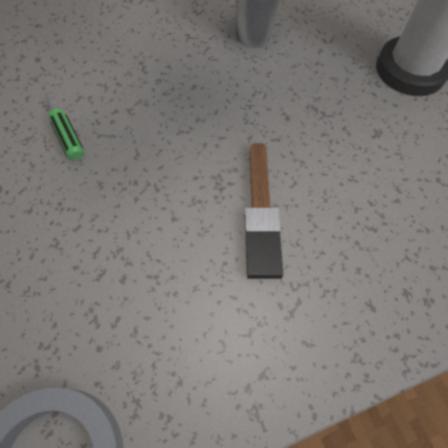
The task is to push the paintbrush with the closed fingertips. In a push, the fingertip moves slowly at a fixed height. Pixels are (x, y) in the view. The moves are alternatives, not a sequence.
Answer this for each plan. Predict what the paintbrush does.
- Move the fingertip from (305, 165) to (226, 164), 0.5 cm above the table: It slides, and turns counterclockwise by about 30° (seen from above).
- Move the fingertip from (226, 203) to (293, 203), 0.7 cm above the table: It slides, and turns clockwise by about 35° (seen from above).
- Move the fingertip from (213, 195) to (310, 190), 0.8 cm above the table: It slides, and turns clockwise by about 45° (seen from above).
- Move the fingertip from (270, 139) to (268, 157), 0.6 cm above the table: It slides along with almost no turn.
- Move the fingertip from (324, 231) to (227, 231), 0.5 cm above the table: It slides, and turns clockwise by about 40° (seen from above).
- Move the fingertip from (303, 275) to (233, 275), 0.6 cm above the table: It slides, and turns clockwise by about 30° (seen from above).
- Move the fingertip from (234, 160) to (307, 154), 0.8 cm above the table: It slides, and turns clockwise by about 35° (seen from above).
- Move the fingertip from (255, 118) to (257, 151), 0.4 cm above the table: It slides along with almost no turn.
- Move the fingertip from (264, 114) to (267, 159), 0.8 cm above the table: It slides along with almost no turn.
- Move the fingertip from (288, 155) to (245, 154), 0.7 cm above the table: It slides, and turns counterclockwise by about 20° (seen from above).
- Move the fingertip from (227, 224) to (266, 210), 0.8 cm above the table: It slides along with almost no turn.
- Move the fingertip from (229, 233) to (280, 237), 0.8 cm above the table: It slides, and turns counterclockwise by about 30° (seen from above).
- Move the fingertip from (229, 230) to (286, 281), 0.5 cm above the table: It slides, and turns counterclockwise by about 25° (seen from above).
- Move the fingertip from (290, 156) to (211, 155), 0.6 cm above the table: It slides, and turns counterclockwise by about 35° (seen from above).
